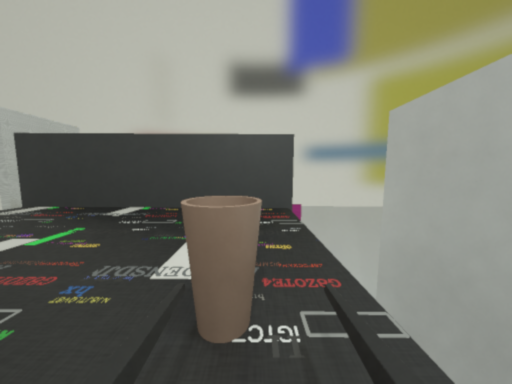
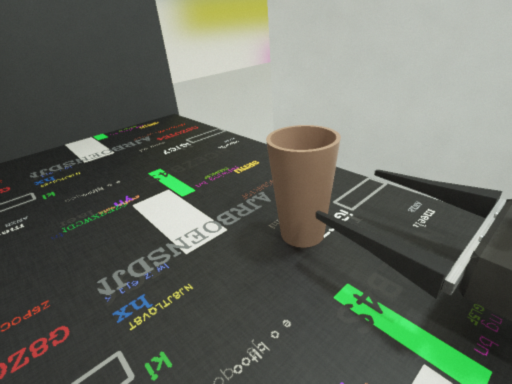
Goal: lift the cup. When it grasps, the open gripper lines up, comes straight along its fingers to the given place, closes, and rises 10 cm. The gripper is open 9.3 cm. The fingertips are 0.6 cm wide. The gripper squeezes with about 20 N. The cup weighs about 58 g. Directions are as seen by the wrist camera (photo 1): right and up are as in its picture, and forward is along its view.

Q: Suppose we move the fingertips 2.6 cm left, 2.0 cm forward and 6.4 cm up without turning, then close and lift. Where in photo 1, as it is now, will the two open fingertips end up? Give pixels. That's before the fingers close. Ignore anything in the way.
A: (160, 191) and (280, 192)

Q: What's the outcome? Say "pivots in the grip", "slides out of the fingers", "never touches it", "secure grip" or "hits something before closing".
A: never touches it
